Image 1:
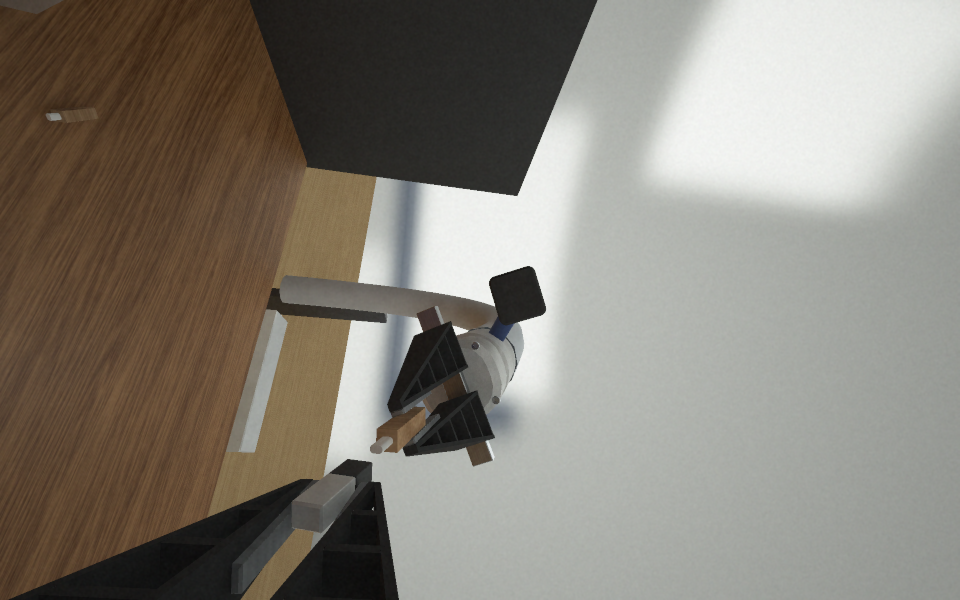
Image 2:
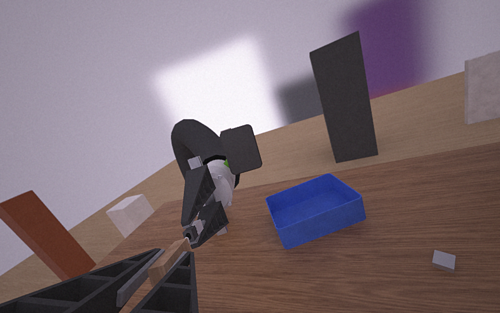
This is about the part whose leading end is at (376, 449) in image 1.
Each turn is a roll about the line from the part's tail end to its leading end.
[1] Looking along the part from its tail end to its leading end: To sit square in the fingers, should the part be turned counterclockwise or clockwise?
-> Clockwise
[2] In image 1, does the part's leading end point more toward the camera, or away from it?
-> Toward
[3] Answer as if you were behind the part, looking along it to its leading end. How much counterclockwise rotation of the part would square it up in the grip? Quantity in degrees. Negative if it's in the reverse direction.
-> -22
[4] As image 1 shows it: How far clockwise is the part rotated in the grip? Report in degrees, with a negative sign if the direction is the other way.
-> 22
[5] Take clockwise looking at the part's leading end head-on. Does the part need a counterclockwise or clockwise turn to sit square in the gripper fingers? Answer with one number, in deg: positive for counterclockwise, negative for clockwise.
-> 22
